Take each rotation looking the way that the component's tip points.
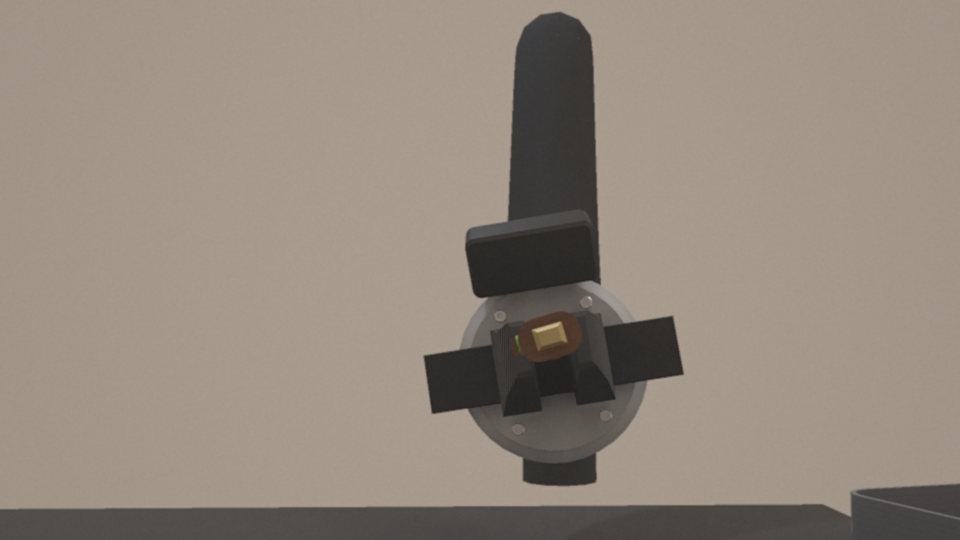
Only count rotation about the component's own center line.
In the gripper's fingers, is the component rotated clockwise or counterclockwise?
Clockwise
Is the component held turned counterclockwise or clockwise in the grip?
Clockwise
